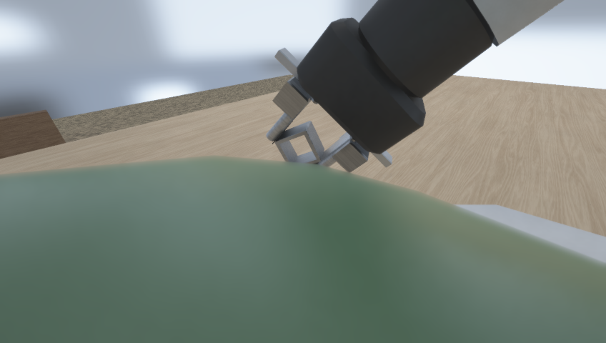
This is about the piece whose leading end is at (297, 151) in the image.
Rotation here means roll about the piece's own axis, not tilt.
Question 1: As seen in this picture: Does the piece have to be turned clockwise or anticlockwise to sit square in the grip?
Anticlockwise
